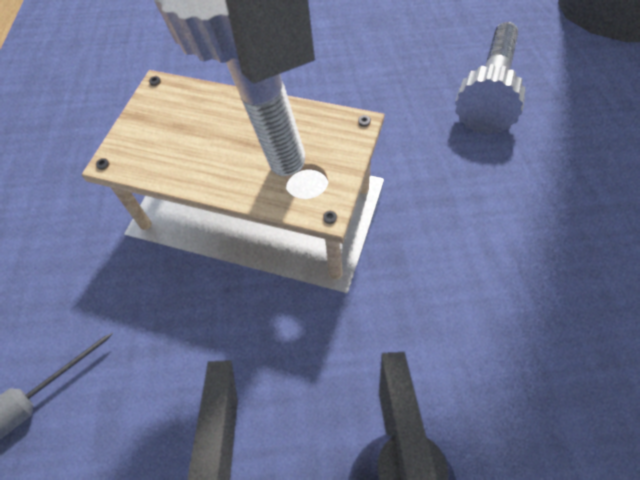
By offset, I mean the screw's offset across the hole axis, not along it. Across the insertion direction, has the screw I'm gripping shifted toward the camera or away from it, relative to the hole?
It has shifted away from the camera.
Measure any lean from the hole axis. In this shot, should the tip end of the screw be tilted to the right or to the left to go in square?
It should be tilted to the left.
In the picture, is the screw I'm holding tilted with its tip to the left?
No
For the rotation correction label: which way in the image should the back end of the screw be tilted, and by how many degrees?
Right, 5°
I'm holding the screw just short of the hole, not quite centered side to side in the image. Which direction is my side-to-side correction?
Rightward.
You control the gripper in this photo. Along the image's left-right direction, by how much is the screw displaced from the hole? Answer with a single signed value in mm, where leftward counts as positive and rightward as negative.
+4.8 mm
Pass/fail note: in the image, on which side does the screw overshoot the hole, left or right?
Left
